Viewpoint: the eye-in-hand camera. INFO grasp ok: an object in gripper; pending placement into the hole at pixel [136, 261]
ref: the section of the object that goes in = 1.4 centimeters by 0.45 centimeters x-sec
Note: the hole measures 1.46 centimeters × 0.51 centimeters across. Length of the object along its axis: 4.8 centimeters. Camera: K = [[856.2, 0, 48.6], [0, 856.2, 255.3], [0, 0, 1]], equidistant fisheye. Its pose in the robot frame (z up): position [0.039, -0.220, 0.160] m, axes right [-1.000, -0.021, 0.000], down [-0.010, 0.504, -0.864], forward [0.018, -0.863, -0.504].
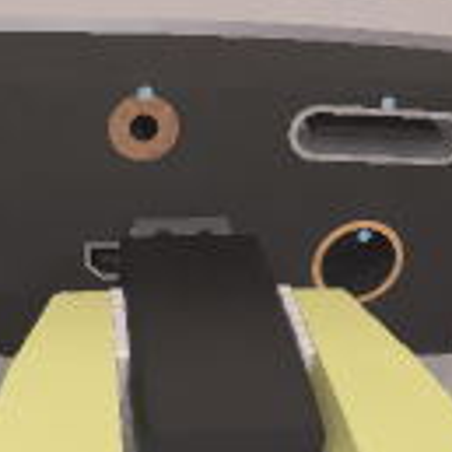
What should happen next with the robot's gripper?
Shift the object 7 mm left and 5 mm farther from the camera. Then push it straight in.
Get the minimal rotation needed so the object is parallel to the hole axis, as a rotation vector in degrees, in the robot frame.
[2, 0, -1]
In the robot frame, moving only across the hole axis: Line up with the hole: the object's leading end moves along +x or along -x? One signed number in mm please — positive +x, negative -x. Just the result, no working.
6
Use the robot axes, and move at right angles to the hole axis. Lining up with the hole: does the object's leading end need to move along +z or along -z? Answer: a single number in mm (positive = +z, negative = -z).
-7
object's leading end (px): (179,230)
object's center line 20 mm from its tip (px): (198,307)
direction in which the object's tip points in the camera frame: [0.00, -0.53, 0.85]
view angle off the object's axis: 31.4°
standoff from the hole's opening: 2 mm
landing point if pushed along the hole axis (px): (178,224)
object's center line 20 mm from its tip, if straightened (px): (196,303)
